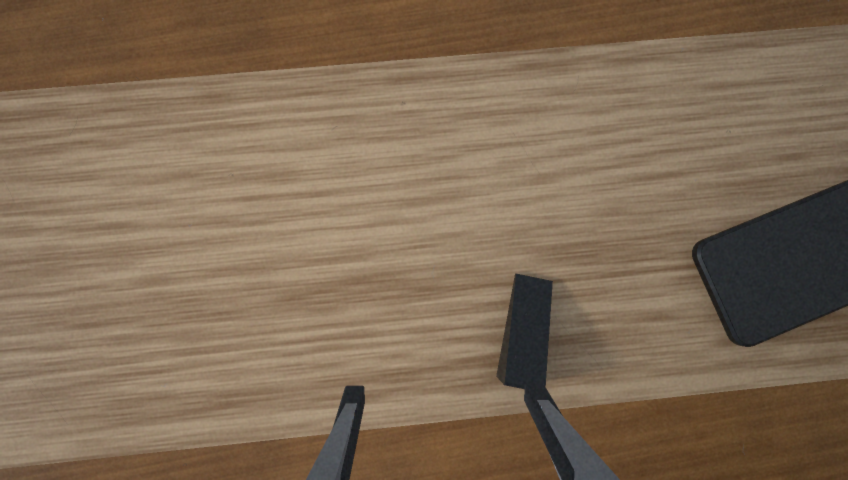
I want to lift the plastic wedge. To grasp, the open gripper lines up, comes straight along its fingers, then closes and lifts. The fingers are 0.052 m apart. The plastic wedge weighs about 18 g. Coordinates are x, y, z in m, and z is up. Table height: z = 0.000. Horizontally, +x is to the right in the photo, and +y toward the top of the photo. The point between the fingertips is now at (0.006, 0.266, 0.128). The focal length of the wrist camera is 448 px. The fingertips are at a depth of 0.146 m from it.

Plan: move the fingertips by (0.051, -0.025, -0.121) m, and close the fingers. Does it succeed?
No.

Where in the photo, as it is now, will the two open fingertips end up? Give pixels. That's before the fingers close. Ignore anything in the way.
(473, 388) and (561, 386)

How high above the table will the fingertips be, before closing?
0.008 m

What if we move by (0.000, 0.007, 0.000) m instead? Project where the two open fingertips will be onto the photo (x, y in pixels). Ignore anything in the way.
(365, 374) and (523, 371)

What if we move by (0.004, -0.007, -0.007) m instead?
(378, 410) and (531, 407)

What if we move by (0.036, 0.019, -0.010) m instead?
(470, 330) and (615, 328)

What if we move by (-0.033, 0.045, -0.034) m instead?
(294, 260) and (421, 259)

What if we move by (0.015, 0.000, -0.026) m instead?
(410, 377) and (545, 375)

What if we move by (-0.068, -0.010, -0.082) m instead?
(246, 375) and (350, 374)

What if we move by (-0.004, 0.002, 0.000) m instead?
(353, 388) and (512, 385)

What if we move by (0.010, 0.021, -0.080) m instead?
(401, 313) and (503, 312)
